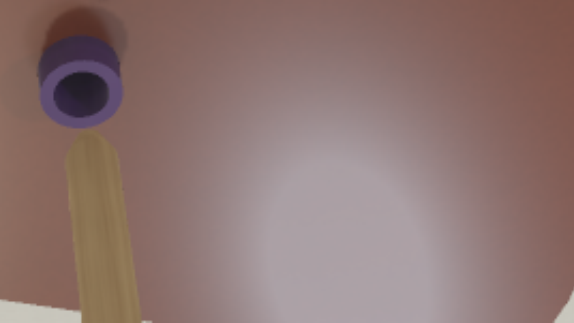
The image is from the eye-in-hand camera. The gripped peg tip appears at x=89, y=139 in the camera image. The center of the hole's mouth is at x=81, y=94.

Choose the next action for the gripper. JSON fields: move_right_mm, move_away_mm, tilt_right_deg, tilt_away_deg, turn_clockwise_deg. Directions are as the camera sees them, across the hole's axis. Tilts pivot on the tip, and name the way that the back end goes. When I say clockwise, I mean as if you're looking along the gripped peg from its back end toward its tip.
{"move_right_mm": -0.2, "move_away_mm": -0.1, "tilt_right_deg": 0, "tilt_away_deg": 0, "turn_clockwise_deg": 0}
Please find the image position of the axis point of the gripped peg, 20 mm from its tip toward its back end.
x=110, y=308
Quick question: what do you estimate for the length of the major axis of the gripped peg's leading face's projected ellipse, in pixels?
26 px
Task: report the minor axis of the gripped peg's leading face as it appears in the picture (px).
21 px
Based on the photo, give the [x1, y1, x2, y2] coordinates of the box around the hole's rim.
[53, 71, 109, 117]
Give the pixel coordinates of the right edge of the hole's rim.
x=109, y=91
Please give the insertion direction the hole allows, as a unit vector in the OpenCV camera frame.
[-0.09, -0.42, 0.90]
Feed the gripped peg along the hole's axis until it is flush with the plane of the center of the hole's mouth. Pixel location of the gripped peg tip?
x=83, y=94
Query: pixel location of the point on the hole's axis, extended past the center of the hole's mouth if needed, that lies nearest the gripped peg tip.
x=86, y=139
